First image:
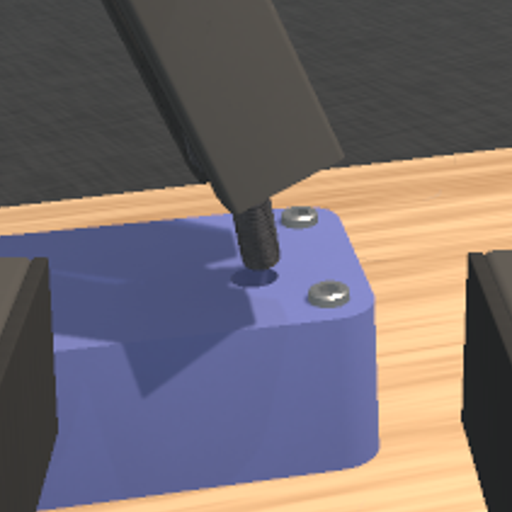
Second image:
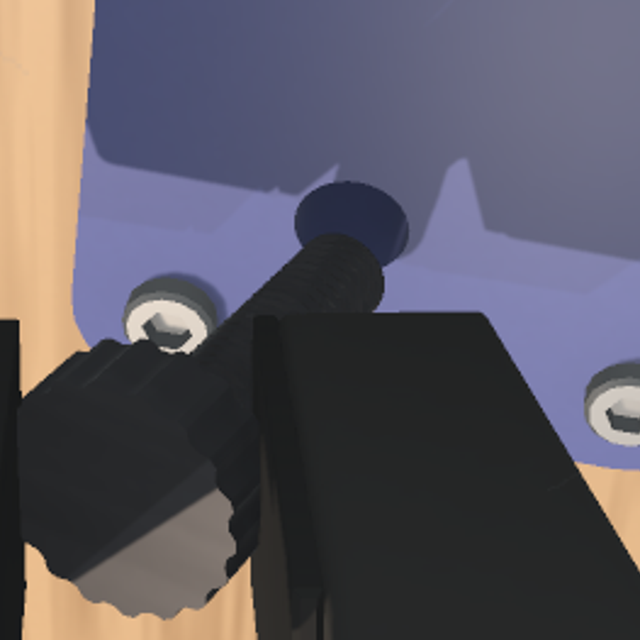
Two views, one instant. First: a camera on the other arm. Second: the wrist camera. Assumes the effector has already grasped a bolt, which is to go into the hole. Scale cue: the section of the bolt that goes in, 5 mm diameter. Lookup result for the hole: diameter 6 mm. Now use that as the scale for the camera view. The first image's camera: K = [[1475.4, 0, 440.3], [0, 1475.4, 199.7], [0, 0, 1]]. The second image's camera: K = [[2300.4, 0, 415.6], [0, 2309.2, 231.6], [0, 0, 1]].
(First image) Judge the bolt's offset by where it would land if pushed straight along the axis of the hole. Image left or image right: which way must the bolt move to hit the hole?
Image left
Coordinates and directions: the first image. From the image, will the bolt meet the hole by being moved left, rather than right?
Yes
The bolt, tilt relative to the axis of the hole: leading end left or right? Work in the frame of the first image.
right
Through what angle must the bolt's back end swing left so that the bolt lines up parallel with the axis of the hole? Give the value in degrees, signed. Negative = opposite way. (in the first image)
-5.4
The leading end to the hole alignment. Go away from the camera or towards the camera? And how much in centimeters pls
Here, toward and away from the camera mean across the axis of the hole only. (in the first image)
0.01 cm towards
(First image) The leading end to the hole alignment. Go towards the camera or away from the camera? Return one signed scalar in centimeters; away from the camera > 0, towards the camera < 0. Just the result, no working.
-0.01
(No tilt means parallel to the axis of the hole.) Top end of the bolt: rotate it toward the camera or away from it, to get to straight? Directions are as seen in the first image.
Away
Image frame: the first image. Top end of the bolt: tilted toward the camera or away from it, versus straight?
Toward
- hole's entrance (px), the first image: [254, 277]
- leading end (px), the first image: [261, 257]
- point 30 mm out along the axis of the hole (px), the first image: [239, 45]
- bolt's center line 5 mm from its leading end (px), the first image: [255, 229]
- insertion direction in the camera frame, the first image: [0.01, 0.93, 0.37]
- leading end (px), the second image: [343, 274]
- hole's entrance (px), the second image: [351, 227]
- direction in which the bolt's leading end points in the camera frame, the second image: [0.41, -0.42, 0.81]
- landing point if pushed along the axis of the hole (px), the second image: [349, 243]
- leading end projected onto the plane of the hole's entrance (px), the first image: [262, 276]
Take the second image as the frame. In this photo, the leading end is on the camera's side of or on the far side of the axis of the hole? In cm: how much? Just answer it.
0.10 cm to the far side
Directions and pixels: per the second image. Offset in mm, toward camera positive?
-1.0 mm
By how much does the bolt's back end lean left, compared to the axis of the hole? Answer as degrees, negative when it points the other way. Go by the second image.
20.4
